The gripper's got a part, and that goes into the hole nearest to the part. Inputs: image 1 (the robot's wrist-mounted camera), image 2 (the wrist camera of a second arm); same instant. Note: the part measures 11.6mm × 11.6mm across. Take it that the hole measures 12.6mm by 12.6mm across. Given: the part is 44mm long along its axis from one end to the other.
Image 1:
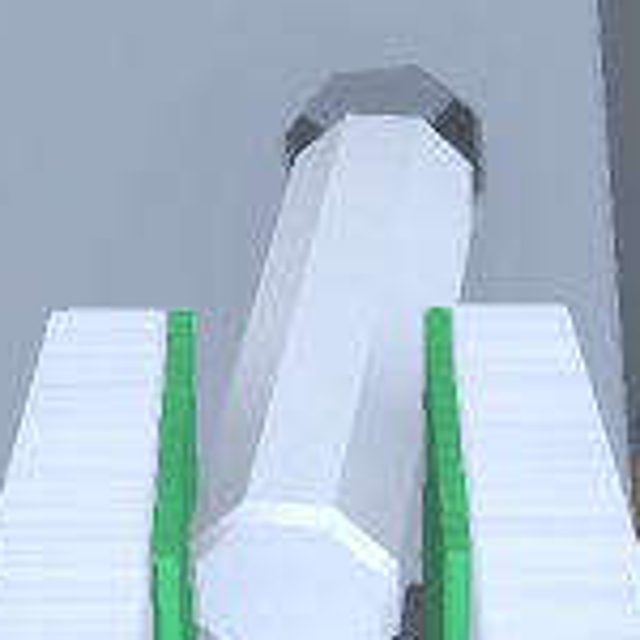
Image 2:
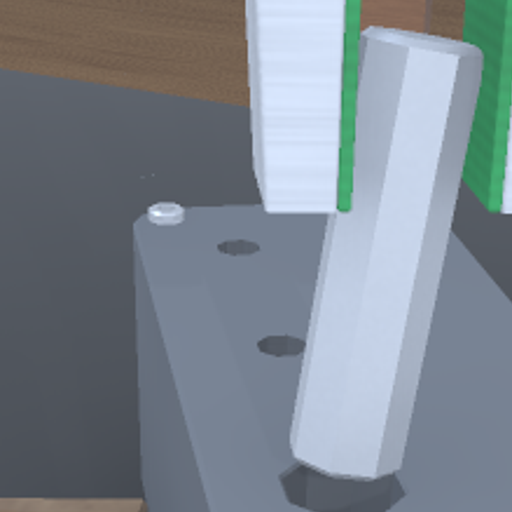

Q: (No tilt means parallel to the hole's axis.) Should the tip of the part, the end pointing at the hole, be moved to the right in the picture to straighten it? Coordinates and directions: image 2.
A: Yes

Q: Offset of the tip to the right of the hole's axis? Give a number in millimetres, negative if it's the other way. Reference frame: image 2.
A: -0.2

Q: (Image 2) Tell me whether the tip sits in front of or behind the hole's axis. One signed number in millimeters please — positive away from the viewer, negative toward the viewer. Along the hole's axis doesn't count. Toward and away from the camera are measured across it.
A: 0.7

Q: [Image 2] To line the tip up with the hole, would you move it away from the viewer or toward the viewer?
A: toward

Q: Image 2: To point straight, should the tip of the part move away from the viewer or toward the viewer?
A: away

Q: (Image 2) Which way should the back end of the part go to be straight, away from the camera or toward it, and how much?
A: Toward the camera, 8.9 degrees.
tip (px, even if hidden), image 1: [385, 187]
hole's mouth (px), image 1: [383, 163]
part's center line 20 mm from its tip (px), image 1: [346, 352]
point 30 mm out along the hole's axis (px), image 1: [401, 359]
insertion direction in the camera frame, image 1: [0.03, -0.46, 0.89]
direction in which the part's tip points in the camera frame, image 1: [0.17, -0.57, 0.80]
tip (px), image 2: [343, 461]
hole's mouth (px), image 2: [343, 483]
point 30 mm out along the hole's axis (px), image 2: [357, 217]
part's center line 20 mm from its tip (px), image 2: [377, 281]
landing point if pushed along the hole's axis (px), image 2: [342, 480]
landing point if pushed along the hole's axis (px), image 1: [384, 173]
